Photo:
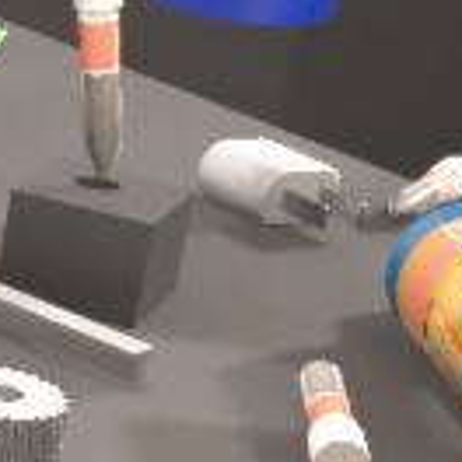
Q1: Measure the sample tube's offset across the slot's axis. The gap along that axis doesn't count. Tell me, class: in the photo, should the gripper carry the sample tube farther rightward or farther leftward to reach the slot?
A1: It should carry it farther leftward.
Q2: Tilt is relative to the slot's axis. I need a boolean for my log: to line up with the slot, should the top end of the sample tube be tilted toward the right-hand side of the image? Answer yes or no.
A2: yes
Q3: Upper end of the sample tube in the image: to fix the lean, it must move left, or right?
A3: right
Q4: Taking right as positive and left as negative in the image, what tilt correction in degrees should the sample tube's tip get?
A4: -12°
